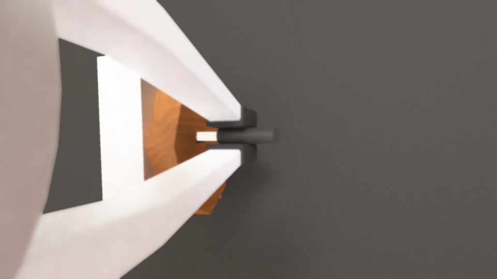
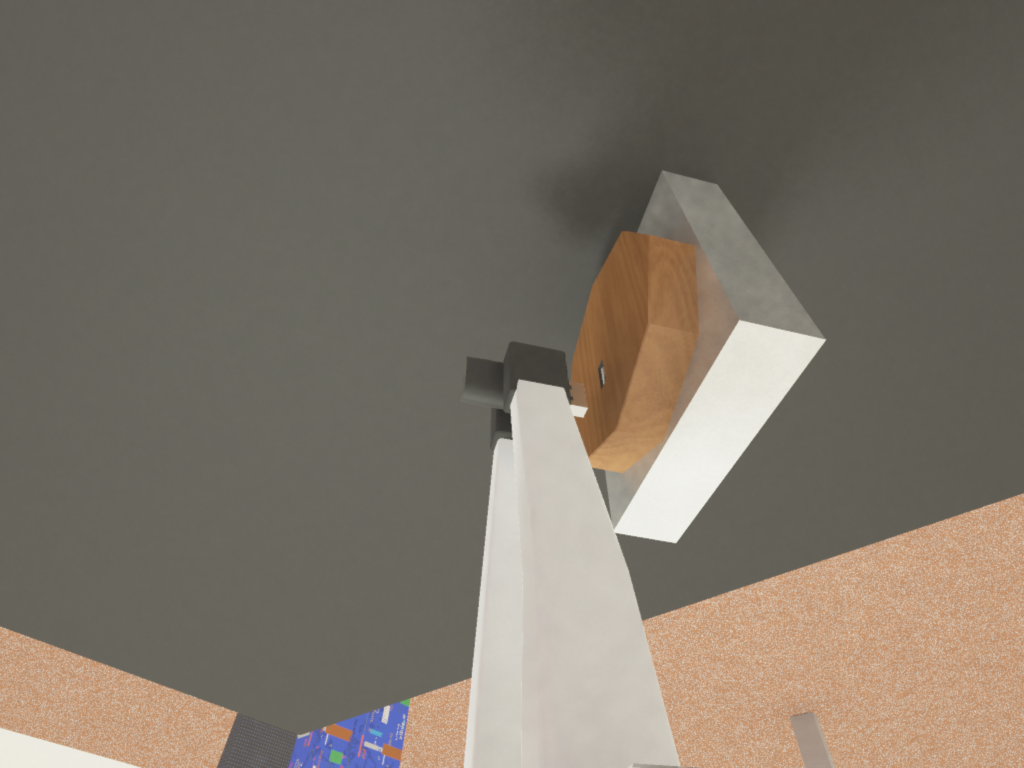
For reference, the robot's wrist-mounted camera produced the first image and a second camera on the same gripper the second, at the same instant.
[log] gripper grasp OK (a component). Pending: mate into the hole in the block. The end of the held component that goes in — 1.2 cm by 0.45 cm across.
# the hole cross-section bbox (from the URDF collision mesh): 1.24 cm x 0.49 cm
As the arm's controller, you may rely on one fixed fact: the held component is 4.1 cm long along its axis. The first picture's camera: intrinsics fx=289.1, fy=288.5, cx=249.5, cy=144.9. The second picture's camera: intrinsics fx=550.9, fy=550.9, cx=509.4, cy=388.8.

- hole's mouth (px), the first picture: (200, 138)
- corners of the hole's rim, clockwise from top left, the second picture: (602, 358), (605, 380), (601, 390), (597, 368)
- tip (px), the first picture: (201, 136)
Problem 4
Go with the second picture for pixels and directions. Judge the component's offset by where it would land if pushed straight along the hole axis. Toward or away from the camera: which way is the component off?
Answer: Toward the camera
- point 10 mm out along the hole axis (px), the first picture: (216, 138)
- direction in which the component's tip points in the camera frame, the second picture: [0.97, 0.18, 0.17]
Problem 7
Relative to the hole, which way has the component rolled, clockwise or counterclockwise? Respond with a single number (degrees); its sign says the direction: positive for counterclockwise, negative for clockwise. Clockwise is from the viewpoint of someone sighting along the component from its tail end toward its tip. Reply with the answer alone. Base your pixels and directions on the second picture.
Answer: -1
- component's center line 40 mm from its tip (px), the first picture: (275, 136)
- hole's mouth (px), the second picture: (601, 374)
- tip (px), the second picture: (583, 400)
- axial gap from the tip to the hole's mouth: 7 mm
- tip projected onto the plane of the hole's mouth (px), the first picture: (188, 137)
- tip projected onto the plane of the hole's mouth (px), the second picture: (605, 404)
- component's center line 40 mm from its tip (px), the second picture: (465, 378)
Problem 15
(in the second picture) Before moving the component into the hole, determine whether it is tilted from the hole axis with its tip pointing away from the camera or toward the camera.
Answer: away
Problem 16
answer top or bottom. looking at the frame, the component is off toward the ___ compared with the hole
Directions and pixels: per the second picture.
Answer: bottom
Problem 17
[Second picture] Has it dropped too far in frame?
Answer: Yes
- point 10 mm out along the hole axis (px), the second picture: (574, 368)
